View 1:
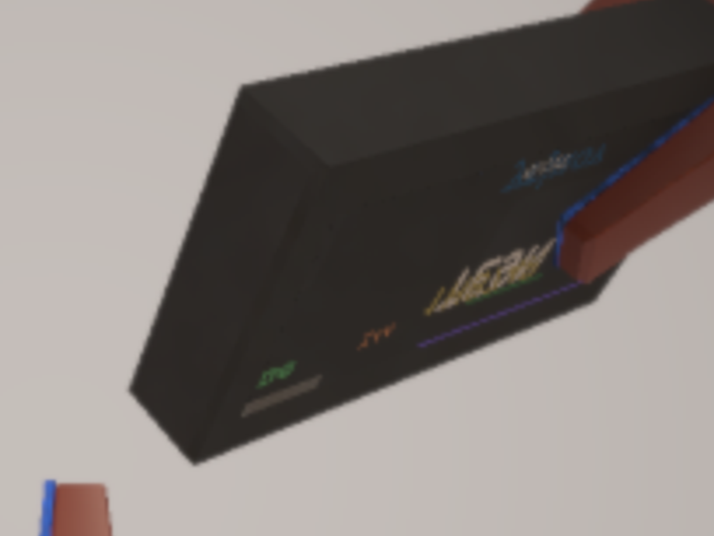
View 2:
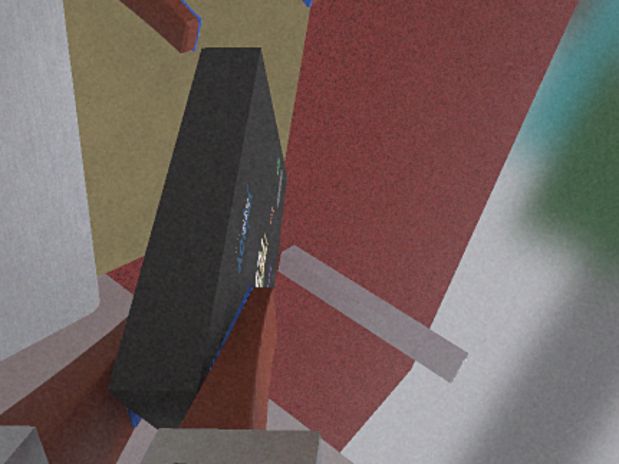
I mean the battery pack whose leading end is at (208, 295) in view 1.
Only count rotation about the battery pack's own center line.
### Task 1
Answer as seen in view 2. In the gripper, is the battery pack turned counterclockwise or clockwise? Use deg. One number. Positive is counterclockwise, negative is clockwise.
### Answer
0

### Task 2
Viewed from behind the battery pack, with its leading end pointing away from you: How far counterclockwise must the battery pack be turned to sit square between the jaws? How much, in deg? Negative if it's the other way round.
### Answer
0
